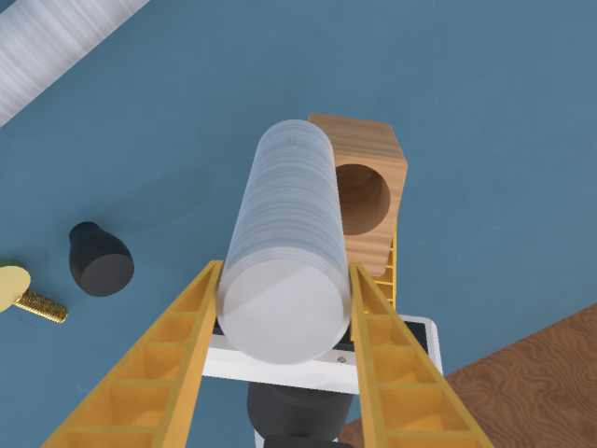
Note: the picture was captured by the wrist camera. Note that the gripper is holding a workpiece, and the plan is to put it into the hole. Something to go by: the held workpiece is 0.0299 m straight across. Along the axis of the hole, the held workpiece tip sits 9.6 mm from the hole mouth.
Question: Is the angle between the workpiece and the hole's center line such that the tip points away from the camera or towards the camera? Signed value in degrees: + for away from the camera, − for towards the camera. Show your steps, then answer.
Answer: If it were straight, the workpiece would be seen about 18° from end-on
It's seen about 17° from end-on
Its rear end leans 18 - 17 = 1° towards the camera, so its tip points away from the camera
=> +1

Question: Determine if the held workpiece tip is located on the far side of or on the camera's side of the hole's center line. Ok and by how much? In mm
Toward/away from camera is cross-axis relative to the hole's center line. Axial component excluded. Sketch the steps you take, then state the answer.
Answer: Tip at (294, 155), hole at (351, 200)
Gap along the axis ≈ 9.6 mm
Pushed straight in, it lands at (295, 148)
Its miss has a component of 54.2 px towards the camera
Scale that way ≈ 2.3 px/mm
Offset = 54.2 / 2.3 = 23.6 mm
=> Camera's side, 23.6 mm
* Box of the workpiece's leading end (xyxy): [262, 123, 327, 186]
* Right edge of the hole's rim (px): (390, 199)
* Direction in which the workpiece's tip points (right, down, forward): [0.01, -0.39, 0.92]
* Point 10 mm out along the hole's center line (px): (353, 209)
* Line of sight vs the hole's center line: 22°
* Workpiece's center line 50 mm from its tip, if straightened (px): (290, 203)
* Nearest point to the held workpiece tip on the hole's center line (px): (352, 209)
